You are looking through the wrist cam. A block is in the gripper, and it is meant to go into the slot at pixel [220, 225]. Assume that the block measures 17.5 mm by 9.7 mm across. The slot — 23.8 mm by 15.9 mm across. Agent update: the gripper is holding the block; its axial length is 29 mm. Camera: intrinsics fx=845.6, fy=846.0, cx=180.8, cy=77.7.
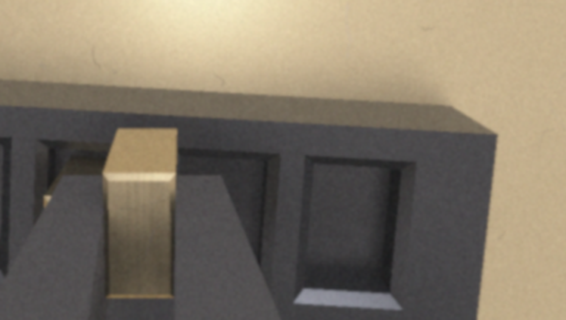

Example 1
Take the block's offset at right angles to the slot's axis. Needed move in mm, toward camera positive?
-10 mm
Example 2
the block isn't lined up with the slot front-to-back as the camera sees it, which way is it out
forward, toward the camera
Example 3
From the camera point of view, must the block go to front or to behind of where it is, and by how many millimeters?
To behind, 10 mm
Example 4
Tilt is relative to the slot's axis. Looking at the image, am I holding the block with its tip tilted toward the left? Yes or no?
Yes
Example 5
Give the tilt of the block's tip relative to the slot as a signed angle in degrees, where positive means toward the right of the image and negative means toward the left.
-1.6°
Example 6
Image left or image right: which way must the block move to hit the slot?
Image right
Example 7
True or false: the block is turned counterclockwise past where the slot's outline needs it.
True
